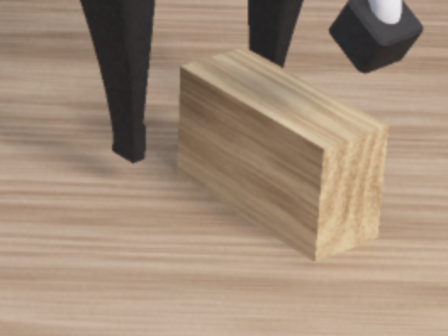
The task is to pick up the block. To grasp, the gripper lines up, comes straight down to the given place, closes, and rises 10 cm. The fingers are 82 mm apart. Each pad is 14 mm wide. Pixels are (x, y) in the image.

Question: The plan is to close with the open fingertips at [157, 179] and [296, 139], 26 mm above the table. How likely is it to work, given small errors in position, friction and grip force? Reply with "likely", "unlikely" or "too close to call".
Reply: too close to call
